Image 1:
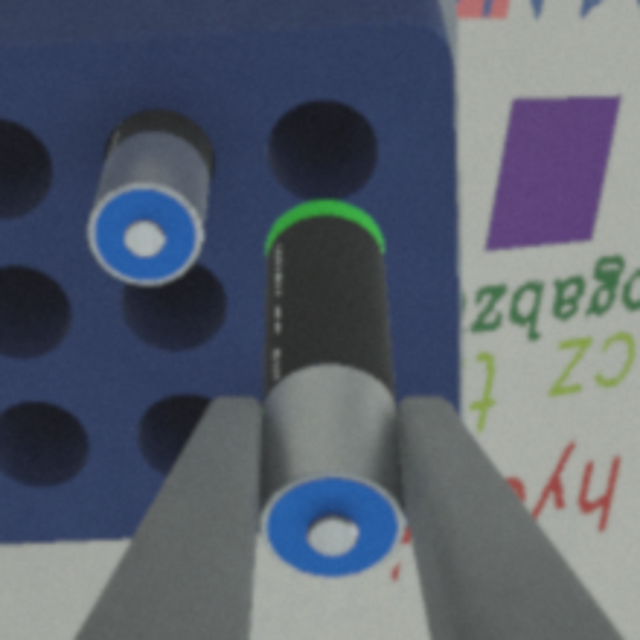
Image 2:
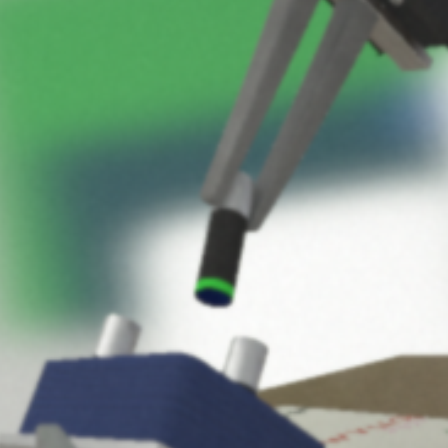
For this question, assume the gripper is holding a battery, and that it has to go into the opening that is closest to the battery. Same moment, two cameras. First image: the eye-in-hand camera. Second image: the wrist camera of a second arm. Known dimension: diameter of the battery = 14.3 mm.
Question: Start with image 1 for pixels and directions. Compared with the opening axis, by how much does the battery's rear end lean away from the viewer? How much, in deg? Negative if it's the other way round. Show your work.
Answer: Tip at (324, 248)
50 mm back along its center line: (332, 529)
If it were straight, that would be at (330, 478)
The difference has a component of 52.4 px away from the viewer
At about 8.6 px/mm, that's 52.4 / 8.6 = 6.1 mm
Its rear end leans asin(6.1 / 50) = 7° that way, so its tip points toward the viewer
Answer: 7
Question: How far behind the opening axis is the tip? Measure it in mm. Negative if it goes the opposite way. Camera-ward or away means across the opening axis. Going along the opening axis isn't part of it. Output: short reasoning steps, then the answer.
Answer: Image 1: tip at (324, 248), opening at (322, 152)
Image 2: tip at (213, 298), opening at (189, 378)
Let g be the gap along the axis, d the offset away from image 1's camera, and s the offset to the right in image 1
s ≈ -0.1 mm
In image 1 it looks 11.8 mm out along the axis: 0.39 g + 0.92 d = 11.8
In image 2 it looks 27.8 mm out along the axis: 0.95 g - 0.24 d + 0.2 s = 27.8
Solving: g = 29.4 mm, d = 0.4 mm
Answer: 0.4
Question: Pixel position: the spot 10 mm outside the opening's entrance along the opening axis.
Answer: (323, 181)
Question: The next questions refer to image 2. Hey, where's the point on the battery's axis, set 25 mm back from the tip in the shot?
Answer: (225, 237)
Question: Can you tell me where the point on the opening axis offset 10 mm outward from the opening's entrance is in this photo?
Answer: (198, 350)
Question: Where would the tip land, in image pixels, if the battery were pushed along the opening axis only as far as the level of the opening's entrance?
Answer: (188, 378)
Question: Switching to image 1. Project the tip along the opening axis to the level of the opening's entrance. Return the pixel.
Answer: (322, 154)
